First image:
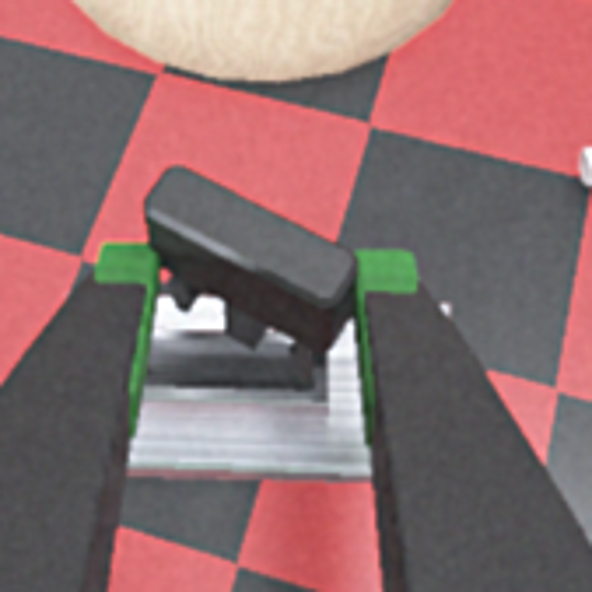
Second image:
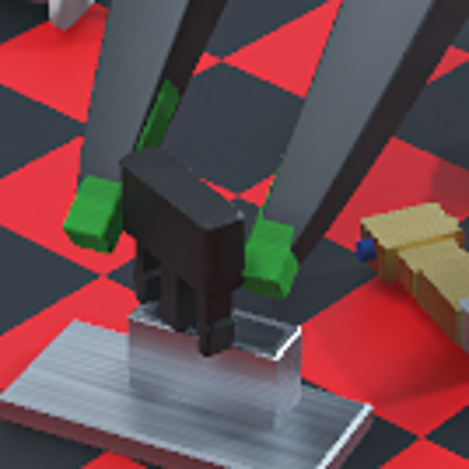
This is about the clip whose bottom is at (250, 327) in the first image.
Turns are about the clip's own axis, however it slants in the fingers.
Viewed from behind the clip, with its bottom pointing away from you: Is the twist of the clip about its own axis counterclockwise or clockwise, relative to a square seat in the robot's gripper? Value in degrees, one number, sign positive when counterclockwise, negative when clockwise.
-28.9

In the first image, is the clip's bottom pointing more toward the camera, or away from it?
away

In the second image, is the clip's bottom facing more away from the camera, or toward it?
away

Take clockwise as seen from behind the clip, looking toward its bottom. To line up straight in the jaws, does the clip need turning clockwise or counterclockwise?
counterclockwise

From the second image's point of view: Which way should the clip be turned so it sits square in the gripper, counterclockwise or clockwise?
counterclockwise
